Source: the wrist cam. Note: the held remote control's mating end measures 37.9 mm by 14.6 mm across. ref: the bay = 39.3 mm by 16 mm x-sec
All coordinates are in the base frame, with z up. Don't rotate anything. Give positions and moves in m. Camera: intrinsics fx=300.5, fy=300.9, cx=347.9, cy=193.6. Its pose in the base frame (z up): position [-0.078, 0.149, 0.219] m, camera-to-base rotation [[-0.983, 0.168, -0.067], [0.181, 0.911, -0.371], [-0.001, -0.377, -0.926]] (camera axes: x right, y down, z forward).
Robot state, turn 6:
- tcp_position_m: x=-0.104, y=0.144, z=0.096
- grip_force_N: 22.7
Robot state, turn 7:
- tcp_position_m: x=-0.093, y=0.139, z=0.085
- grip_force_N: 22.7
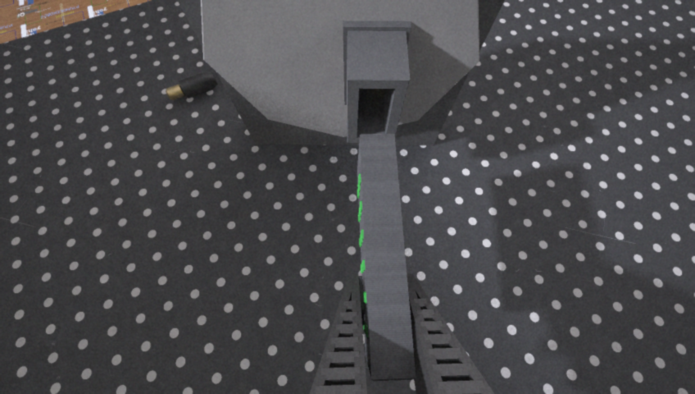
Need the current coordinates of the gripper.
x=-0.093, y=0.139, z=0.085
